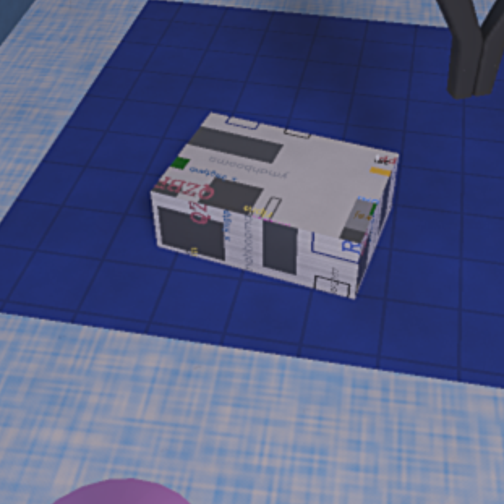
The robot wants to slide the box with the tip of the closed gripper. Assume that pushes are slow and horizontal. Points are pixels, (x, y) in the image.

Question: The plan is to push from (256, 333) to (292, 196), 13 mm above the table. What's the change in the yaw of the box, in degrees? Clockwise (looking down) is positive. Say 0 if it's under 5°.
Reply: -34
